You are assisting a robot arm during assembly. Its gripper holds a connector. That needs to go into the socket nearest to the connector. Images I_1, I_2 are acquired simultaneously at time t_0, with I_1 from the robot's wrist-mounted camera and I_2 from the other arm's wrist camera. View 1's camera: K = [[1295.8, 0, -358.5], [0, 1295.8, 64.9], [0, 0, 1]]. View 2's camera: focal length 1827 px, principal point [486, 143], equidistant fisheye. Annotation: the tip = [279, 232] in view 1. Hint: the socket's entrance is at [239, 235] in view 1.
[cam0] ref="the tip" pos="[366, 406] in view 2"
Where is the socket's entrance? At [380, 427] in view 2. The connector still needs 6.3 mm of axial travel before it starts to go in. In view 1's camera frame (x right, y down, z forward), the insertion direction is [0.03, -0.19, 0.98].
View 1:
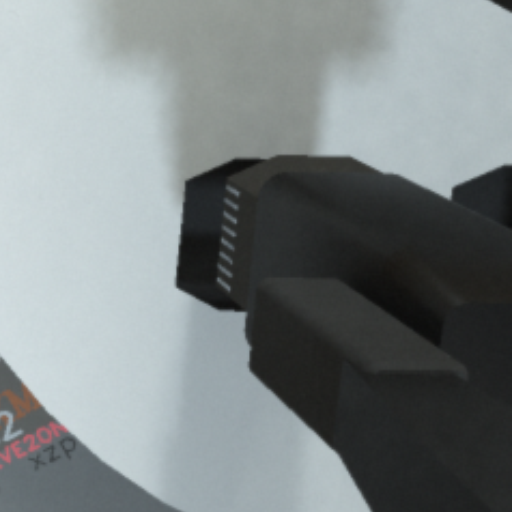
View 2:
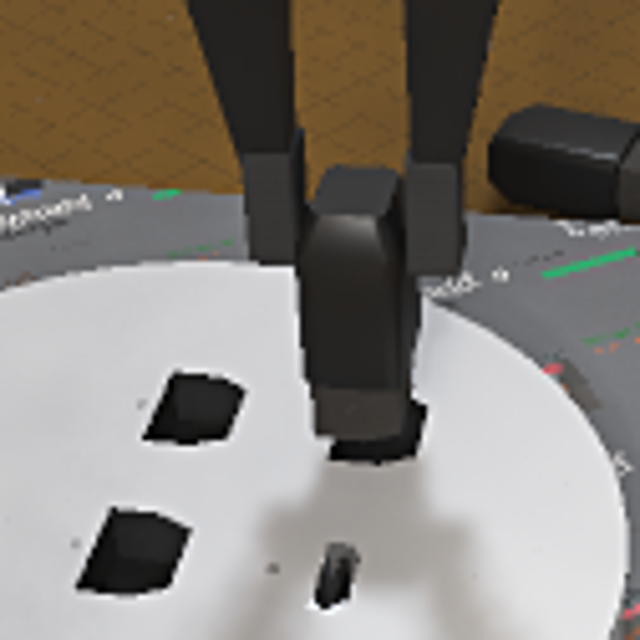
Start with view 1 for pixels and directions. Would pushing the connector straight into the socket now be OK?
No. Move the connector 2 mm left and 3 mm down in the image. Then push it straight in.
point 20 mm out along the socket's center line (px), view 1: [317, 293]
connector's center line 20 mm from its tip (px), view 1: [368, 292]
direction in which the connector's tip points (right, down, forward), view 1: [0.02, -0.19, 0.98]
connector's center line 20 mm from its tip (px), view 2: [361, 308]
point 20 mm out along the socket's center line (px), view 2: [376, 332]
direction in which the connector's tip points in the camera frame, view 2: [0.01, 0.87, 0.49]
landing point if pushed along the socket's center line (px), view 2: [367, 435]
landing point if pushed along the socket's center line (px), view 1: [256, 216]
